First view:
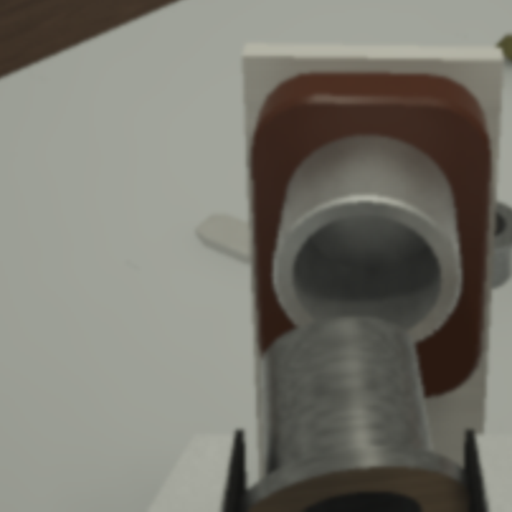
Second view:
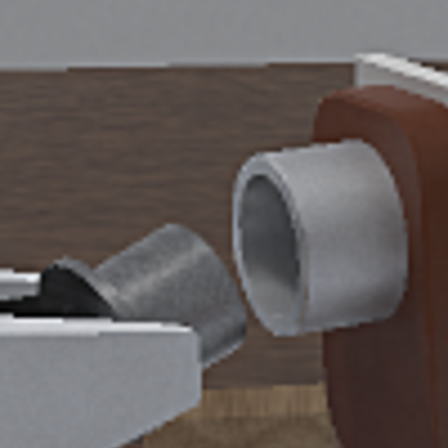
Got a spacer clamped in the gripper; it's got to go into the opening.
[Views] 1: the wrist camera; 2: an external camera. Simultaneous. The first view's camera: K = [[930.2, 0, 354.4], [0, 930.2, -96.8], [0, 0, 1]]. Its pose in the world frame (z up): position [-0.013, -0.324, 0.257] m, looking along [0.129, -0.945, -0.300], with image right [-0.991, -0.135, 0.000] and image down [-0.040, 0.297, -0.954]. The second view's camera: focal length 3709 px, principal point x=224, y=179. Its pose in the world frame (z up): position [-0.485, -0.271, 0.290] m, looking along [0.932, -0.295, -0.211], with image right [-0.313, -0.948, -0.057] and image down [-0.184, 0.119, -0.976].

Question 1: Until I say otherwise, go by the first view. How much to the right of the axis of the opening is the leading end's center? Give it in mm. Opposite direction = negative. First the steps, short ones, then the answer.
Leading end at x=338, y=359, opening at x=366, y=278
Gap along the axis ≈ 9.1 mm
Pushed straight in, it lands at x=342, y=309
Its miss has a component of 23.0 px to the left
Scale that way ≈ 7.23 px/mm
Offset = 23.0 / 7.23 = 3.2 mm
Answer: -3.2
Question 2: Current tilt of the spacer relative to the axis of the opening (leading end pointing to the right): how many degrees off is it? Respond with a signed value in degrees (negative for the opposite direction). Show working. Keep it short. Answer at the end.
Leading end at x=338, y=359
10 mm back along its center line: x=346, y=440
If it were straight, that would be at x=334, y=423
The difference has a component of 13.7 px to the right
At about 8.3 px/mm, that's 13.7 / 8.3 = 1.7 mm
Its rear end leans asin(1.7 / 10) = 10° that way, so its leading end points to the left
Answer: -10
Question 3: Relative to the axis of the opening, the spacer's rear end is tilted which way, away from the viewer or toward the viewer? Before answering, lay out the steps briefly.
Leading end at x=338, y=359
10 mm back along its center line: x=346, y=440
If it were straight, that would be at x=334, y=423
The difference has a component of 20.0 px away from the viewer
At about 6.49 px/mm, that's 20.0 / 6.49 = 3.1 mm
Its rear end leans asin(3.1 / 10) = 18° that way, so its leading end points toward the viewer
Answer: away
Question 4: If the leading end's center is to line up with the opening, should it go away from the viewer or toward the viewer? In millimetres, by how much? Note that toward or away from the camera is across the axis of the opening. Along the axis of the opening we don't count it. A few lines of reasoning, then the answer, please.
The first view: leading end at x=338, y=359, opening at x=366, y=278
The second view: leading end at x=202, y=286, opening at x=268, y=245
Let g be the gap along the axis, d the offset away from the first view's camera, and s the offset to the right in the first view
s ≈ -3.2 mm
In the first view it looks 9.9 mm out along the axis: 0.64 g + 0.77 d + 0.01 s = 9.9
In the second view it looks 10.2 mm out along the axis: 0.92 g + 0.12 d - 0.38 s = 10.2
Solving: g = 9.1 mm, d = 5.4 mm
Answer: 5.4 mm toward
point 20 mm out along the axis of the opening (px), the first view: x=362, y=396
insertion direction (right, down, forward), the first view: [0.04, -0.30, 0.95]
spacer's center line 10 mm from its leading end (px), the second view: x=146, y=320
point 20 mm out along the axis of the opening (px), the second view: x=137, y=266
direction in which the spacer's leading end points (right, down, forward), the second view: [0.78, -0.46, 0.43]
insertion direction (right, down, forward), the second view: [0.91, -0.14, 0.38]
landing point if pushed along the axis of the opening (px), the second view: x=260, y=277
